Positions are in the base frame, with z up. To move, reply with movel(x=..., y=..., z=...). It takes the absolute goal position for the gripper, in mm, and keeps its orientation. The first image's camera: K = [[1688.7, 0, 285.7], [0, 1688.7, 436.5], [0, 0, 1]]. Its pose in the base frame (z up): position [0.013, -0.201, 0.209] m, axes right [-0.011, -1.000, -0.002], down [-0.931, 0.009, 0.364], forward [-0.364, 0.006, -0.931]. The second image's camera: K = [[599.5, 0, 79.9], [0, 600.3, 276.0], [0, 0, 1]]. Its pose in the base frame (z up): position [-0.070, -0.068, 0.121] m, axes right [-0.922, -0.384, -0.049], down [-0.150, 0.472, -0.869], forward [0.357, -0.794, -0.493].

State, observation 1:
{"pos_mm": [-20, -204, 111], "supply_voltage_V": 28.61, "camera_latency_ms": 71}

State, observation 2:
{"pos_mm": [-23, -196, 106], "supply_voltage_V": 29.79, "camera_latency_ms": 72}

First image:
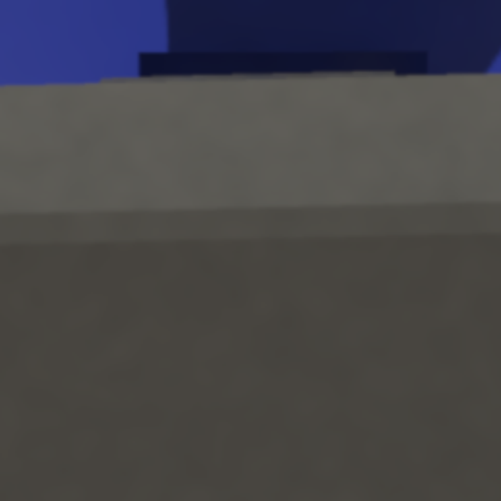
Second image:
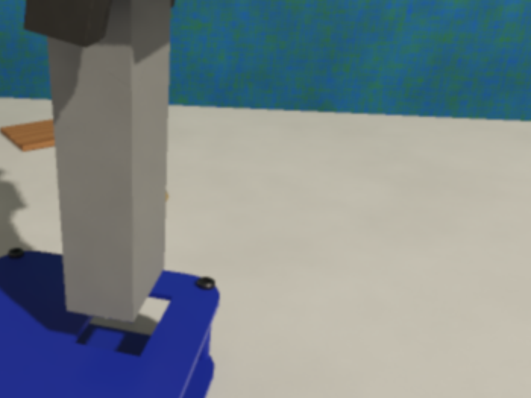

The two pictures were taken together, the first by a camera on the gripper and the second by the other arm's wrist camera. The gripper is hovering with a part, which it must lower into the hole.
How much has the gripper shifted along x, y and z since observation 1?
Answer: [-3, 8, -5]
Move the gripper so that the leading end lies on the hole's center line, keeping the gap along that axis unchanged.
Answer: movel(x=-23, y=-199, z=106)
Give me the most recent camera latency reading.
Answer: 72 ms
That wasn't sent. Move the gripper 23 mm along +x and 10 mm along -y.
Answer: movel(x=0, y=-206, z=106)
